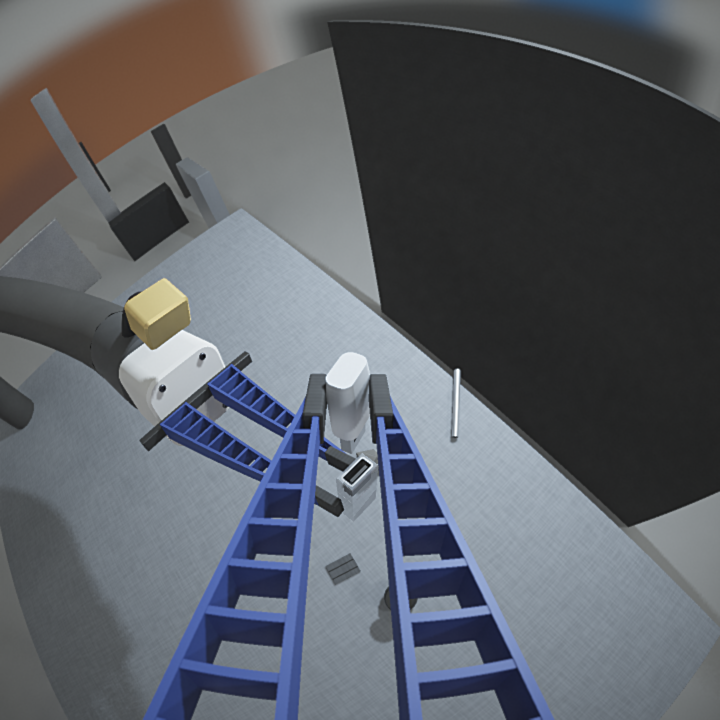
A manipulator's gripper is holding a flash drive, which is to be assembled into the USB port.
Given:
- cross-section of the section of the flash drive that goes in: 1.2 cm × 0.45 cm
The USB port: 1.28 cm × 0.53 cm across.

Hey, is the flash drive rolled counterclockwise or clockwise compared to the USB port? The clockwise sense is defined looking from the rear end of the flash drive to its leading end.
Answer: counterclockwise
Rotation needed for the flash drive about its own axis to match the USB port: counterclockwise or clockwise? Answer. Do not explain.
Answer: clockwise
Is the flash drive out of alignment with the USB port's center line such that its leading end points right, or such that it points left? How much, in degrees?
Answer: right, 2°
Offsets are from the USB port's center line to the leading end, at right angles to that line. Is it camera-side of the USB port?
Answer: No.
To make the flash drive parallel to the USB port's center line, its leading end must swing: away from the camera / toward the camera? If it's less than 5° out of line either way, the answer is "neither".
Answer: neither
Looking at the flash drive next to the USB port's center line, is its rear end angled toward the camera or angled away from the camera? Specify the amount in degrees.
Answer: away, 1°
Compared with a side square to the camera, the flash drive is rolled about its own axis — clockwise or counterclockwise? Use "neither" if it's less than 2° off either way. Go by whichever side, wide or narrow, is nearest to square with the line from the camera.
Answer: clockwise
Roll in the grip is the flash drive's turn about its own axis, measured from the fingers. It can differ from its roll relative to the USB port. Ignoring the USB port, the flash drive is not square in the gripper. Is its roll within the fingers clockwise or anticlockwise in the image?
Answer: Clockwise
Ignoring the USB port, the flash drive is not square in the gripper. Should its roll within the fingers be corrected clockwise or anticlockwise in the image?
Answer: Anticlockwise
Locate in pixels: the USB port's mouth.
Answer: [357, 471]
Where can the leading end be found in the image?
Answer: [353, 440]
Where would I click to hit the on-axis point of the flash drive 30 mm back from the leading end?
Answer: [348, 388]
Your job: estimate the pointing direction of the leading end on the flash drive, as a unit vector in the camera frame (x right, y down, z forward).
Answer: [0.06, 0.71, 0.70]
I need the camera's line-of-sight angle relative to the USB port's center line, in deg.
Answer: 28°
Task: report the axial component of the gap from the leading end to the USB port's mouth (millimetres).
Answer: 21 mm
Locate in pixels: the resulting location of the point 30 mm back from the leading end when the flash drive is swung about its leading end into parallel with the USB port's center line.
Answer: [352, 389]
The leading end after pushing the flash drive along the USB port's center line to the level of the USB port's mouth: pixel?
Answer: [354, 466]
